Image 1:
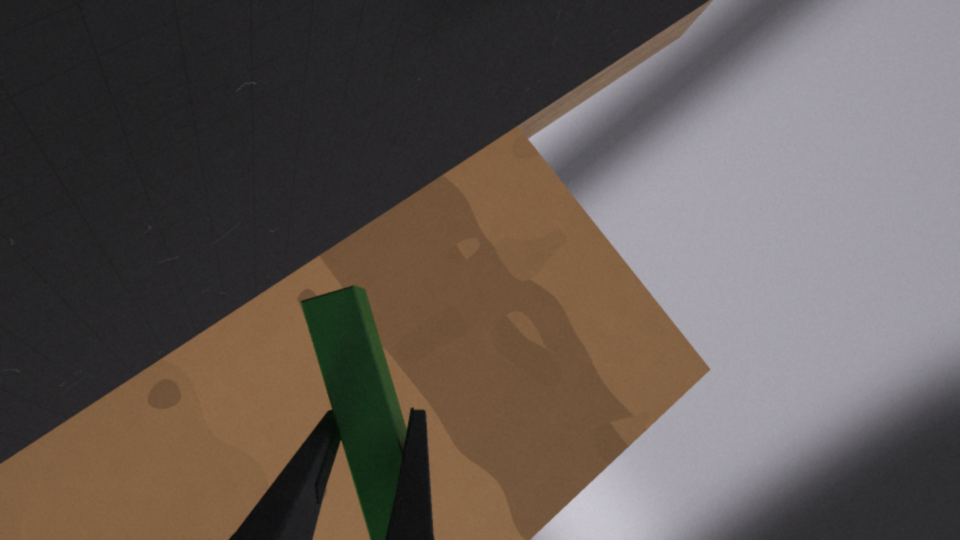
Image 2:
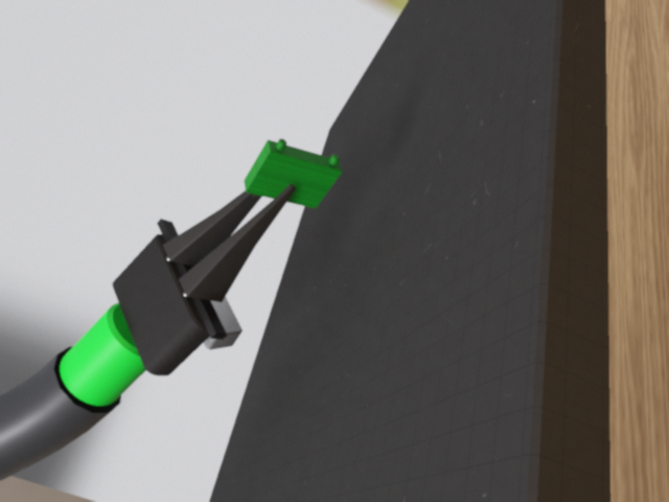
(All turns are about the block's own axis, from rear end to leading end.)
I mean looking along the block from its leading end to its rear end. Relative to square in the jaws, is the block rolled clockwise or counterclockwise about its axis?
Clockwise
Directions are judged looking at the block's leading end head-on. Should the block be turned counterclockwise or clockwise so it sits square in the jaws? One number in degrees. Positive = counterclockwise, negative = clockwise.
+17
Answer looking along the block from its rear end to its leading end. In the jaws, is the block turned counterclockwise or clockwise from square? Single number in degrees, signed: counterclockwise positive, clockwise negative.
+17
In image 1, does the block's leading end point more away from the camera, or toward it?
Away
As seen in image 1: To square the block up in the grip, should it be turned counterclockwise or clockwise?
Clockwise
